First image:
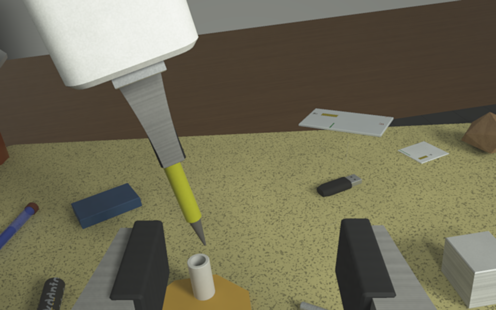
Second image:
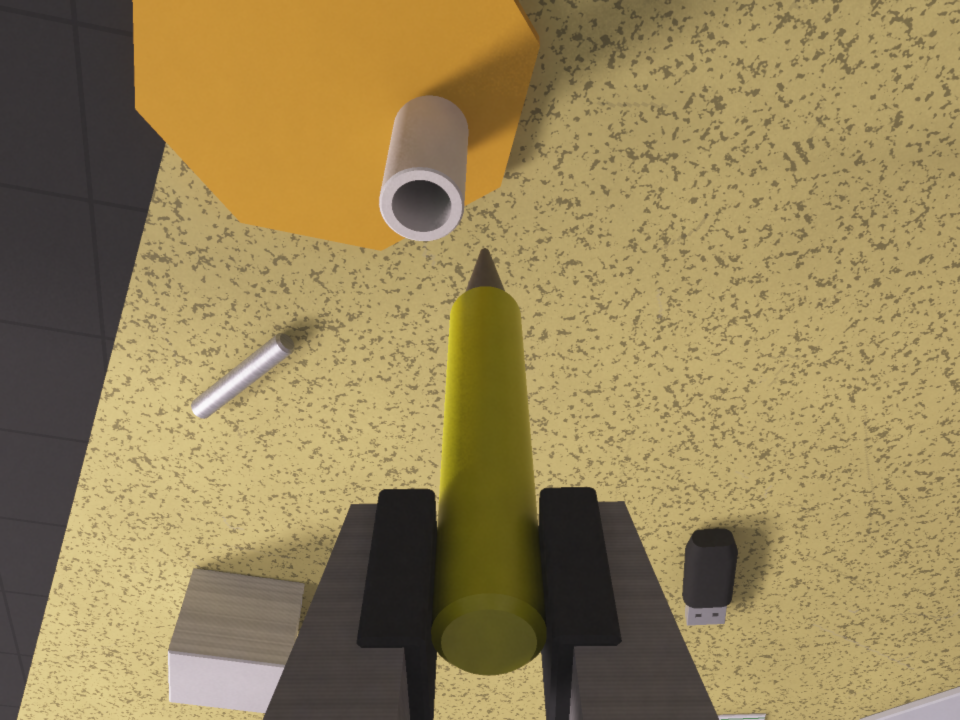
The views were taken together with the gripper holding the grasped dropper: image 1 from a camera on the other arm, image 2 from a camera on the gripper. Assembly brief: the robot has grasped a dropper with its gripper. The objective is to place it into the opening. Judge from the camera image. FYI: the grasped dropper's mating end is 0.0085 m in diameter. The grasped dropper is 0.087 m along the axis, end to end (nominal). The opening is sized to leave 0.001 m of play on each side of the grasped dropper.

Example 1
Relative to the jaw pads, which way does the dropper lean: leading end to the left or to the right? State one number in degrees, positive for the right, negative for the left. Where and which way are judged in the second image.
0
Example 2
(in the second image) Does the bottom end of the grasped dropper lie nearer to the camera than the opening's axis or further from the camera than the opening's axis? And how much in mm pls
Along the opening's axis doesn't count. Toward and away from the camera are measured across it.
7 mm further
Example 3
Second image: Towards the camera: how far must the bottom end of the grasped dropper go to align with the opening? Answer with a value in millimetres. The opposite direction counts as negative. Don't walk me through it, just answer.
7
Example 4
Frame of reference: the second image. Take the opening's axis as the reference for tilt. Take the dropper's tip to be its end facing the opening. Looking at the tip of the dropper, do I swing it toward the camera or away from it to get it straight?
Toward
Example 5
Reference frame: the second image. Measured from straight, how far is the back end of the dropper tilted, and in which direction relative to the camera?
10°, toward the camera
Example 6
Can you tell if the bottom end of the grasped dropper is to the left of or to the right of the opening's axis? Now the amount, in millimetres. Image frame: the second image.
12 mm right
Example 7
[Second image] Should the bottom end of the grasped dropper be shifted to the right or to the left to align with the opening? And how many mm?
12 mm left
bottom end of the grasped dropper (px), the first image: (205, 244)
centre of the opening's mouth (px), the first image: (198, 260)
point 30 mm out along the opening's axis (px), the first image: (190, 223)
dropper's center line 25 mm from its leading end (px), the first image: (193, 216)
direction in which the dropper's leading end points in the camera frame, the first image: [0.26, 0.84, 0.48]
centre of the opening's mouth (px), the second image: (421, 206)
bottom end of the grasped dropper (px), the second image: (484, 252)
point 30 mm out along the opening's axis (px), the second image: (408, 313)
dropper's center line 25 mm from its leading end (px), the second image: (485, 320)
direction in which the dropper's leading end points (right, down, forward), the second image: [0.00, -0.52, 0.85]
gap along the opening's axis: 2 mm
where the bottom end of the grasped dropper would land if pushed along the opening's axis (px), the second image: (484, 244)
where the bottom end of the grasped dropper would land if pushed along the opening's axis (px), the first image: (205, 247)
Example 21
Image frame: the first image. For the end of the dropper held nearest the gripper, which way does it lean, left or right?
left
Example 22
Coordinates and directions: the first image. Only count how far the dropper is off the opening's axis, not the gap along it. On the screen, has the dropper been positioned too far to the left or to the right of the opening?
It has been positioned too far to the right.
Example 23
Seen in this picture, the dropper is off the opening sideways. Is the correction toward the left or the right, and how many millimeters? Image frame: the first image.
Toward the left, 7 mm
